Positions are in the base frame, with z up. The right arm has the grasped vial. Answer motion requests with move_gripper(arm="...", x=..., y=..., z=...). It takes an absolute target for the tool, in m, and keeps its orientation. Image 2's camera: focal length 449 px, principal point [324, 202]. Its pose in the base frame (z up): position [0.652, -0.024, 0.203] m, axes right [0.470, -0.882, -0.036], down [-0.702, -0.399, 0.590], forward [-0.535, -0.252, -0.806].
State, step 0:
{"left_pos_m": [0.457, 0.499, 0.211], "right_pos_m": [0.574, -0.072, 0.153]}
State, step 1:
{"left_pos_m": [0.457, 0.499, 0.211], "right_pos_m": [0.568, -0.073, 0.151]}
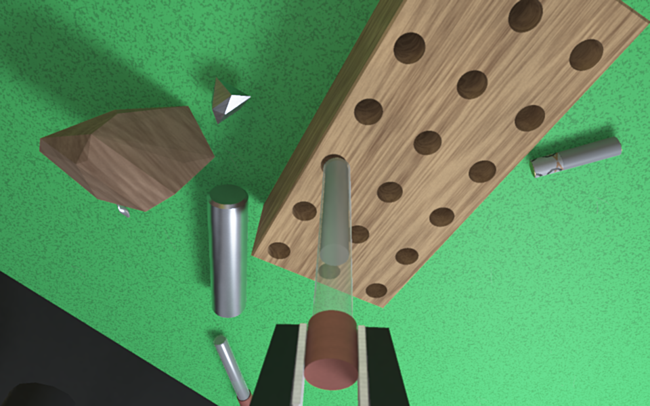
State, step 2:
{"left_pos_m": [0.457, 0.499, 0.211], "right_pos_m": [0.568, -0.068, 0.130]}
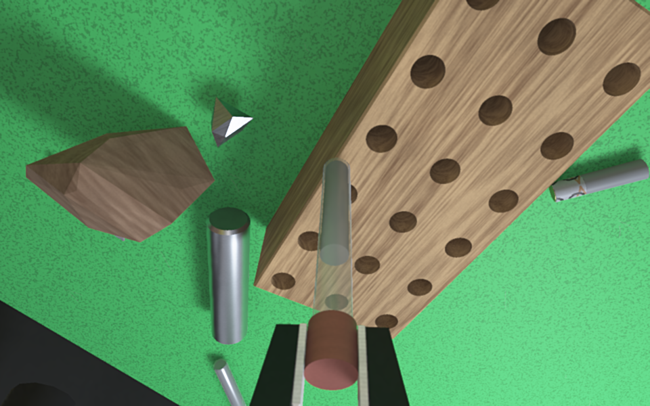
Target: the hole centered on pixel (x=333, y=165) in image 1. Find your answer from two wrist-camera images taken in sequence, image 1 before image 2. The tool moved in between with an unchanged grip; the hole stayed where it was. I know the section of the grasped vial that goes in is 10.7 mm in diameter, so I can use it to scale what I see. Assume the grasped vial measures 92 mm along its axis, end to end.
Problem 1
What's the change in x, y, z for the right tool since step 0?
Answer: [-0.006, 0.004, -0.023]
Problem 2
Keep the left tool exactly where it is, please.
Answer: move_gripper(arm="left", x=0.457, y=0.499, z=0.211)
